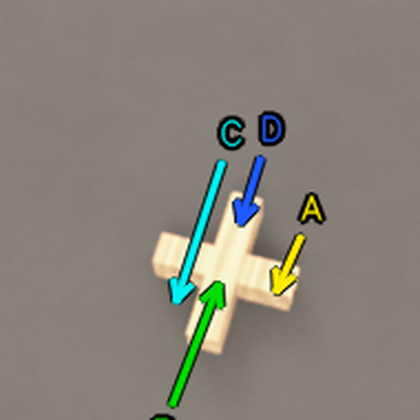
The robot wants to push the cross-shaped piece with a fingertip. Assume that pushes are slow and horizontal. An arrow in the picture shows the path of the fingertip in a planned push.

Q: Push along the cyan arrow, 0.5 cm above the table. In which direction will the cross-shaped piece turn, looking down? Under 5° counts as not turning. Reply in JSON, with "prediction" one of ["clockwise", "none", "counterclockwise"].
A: {"prediction": "counterclockwise"}
